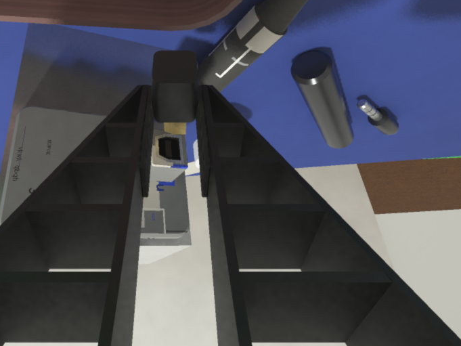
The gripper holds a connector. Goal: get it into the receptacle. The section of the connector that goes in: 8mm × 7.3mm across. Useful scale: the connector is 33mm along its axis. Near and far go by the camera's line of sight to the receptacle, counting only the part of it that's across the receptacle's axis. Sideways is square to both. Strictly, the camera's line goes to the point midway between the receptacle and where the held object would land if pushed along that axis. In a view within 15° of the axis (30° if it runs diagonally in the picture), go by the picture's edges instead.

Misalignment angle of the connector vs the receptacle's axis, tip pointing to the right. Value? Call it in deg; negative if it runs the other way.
17
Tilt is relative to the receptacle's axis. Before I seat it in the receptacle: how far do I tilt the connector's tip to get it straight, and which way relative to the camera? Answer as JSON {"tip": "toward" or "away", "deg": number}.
{"tip": "toward", "deg": 15}
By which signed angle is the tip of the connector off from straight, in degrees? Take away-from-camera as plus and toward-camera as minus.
+15°
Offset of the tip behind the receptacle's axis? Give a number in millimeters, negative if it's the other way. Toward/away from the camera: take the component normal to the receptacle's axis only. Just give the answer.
6
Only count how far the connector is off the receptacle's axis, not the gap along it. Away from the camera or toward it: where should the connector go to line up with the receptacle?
Toward it
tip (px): (175, 124)
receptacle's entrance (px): (169, 147)
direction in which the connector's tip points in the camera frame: [0.00, 0.49, 0.87]
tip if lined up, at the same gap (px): (174, 141)
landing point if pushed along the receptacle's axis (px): (169, 130)
